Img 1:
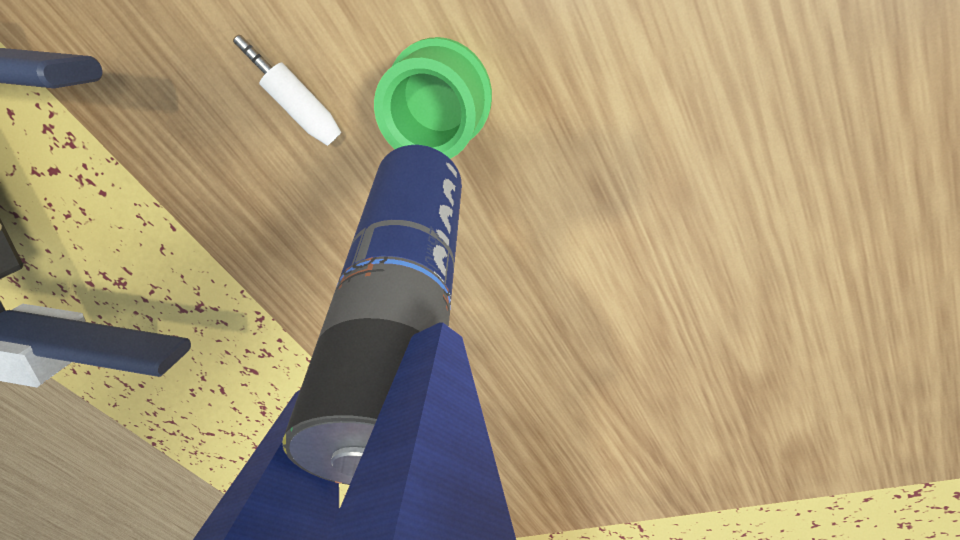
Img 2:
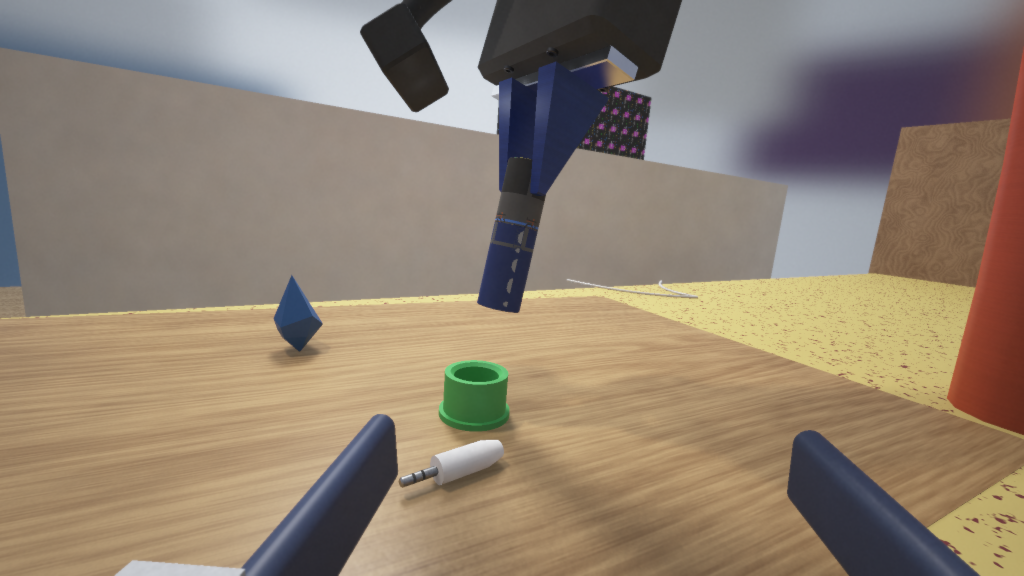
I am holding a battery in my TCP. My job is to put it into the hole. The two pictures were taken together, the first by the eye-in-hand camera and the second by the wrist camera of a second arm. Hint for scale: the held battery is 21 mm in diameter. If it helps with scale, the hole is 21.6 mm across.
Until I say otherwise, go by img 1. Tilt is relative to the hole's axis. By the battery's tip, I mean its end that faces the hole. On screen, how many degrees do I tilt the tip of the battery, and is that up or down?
8°, down

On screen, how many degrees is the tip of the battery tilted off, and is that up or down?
8°, up

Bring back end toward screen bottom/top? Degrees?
Toward screen top, 8°

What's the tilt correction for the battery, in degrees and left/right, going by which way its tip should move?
7° right

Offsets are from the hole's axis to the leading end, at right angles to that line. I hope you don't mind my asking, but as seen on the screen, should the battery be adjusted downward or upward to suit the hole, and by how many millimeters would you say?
Upward, 8 mm

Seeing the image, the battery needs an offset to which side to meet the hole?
The left

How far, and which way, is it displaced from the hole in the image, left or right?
6 mm right

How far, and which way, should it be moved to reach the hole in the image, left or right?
6 mm left
